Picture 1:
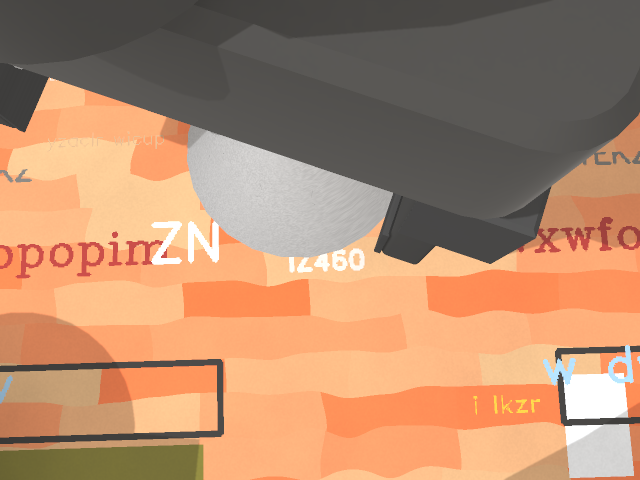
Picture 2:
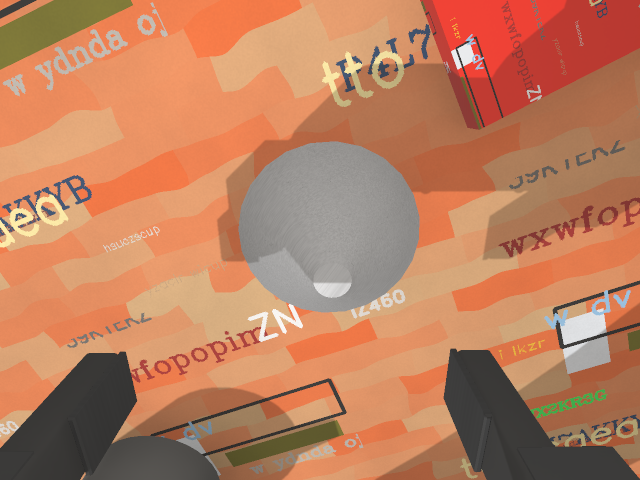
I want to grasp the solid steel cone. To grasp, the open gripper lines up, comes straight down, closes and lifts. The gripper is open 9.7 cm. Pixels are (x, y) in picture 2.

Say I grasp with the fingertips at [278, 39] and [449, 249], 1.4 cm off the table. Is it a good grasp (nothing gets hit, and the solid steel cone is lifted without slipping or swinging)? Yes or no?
No
